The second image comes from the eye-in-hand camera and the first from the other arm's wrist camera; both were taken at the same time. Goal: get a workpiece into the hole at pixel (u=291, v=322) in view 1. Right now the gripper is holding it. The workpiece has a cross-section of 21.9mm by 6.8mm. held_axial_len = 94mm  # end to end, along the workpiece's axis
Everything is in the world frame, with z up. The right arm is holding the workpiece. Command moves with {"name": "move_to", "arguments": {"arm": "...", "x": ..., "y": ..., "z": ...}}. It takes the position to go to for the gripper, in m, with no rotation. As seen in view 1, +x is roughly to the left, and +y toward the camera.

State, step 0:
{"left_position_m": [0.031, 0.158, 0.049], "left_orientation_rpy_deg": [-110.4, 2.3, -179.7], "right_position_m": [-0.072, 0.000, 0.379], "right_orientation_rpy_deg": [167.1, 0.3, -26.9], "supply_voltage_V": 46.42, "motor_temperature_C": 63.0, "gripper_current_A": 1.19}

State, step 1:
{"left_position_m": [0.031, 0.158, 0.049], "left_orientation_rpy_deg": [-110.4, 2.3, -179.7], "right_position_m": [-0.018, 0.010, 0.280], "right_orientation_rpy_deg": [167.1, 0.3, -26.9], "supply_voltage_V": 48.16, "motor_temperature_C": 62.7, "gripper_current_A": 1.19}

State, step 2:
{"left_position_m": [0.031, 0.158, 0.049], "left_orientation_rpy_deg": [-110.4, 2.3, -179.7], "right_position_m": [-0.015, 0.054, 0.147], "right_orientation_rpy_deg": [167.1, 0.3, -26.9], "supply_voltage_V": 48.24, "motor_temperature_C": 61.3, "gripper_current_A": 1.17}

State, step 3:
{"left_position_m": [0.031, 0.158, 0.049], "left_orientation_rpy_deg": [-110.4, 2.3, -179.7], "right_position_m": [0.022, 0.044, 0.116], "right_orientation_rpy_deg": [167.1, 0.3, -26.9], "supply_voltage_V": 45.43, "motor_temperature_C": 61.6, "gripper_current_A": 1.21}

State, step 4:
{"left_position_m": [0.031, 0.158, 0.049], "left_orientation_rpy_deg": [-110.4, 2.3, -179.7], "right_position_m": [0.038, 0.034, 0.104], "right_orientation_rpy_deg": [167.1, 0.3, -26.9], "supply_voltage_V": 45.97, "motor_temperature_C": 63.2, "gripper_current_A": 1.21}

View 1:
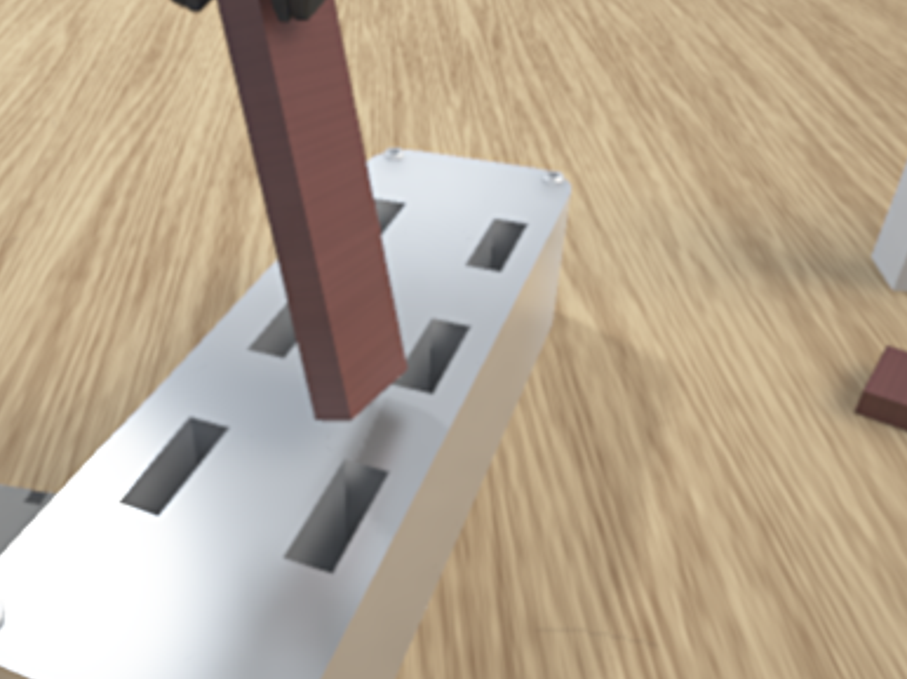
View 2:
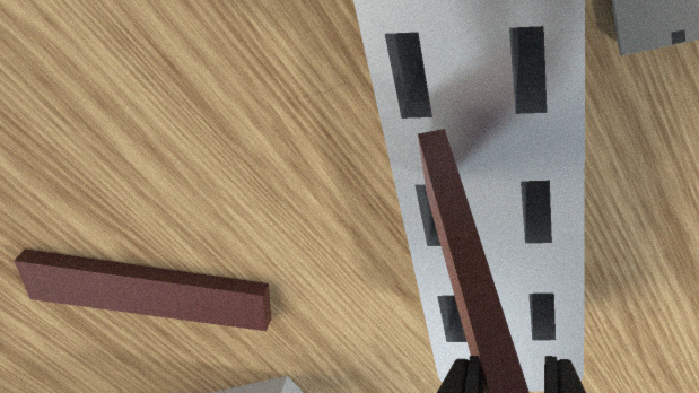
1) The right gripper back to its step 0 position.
{"name": "move_to", "arguments": {"arm": "right", "x": -0.072, "y": 0.000, "z": 0.379}}
